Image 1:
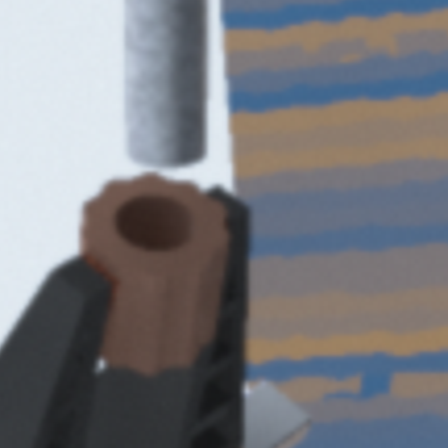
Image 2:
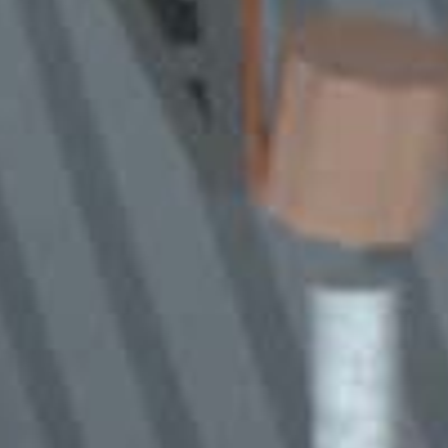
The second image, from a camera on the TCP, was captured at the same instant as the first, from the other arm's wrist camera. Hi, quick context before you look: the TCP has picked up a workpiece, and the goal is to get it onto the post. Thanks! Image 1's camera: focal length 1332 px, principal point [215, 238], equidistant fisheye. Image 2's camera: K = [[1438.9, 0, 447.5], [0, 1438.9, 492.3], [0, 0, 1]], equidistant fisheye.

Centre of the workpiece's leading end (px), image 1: [154, 222]
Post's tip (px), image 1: [167, 152]
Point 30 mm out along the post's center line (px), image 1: [168, 390]
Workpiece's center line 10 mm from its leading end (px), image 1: [148, 285]
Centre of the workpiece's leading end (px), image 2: [345, 200]
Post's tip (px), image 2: [355, 280]
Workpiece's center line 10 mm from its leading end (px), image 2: [363, 106]
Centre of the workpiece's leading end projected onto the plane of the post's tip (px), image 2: [346, 283]
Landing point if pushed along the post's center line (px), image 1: [154, 152]

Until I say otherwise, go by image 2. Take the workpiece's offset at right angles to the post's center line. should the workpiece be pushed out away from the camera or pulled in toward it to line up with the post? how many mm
pushed out away from the camera, 1.1 mm

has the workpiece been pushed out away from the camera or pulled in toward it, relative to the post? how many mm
pulled in toward the camera, 1.1 mm

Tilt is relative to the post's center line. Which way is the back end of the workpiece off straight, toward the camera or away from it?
Toward the camera, by 15.5°.

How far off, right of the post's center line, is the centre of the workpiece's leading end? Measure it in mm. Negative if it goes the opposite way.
-0.8

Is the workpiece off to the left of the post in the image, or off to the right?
It's off to the left.

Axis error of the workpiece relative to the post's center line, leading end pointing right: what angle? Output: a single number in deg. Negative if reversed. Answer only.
-9.8

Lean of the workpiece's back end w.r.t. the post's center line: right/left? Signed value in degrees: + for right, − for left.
+9.8
